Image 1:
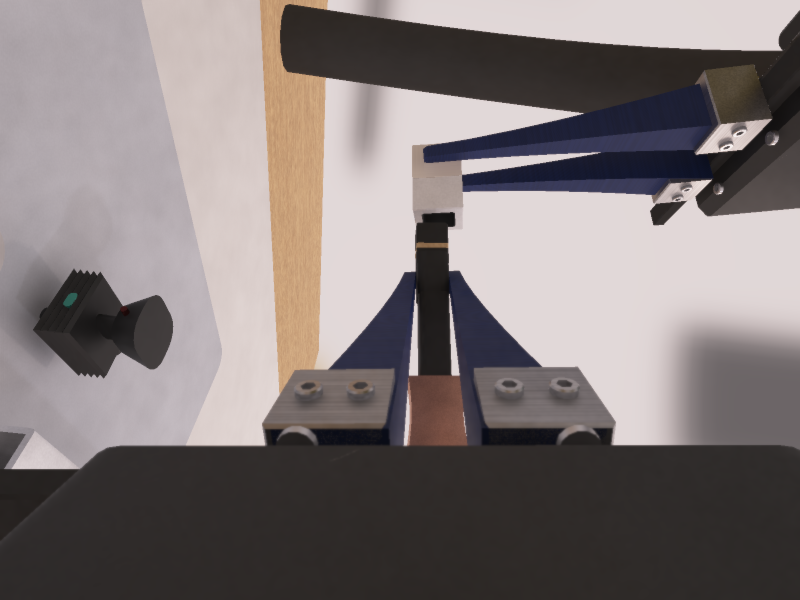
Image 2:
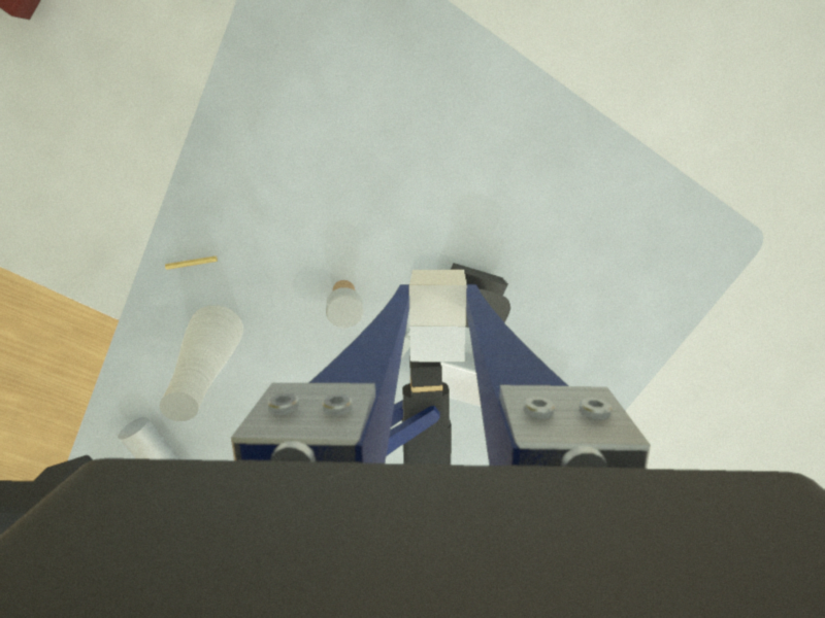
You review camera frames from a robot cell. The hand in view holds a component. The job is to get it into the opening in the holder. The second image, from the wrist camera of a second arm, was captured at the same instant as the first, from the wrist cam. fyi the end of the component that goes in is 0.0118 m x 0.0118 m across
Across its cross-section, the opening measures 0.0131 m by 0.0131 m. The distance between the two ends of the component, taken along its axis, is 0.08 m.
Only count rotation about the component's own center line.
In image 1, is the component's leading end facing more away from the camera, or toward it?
away
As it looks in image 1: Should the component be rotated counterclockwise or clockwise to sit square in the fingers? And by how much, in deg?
5° counterclockwise
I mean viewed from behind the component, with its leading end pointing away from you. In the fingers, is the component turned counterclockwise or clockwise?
clockwise
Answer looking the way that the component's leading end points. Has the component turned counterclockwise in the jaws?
no
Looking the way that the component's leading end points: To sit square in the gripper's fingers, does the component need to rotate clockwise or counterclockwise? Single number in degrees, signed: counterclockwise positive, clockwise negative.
5
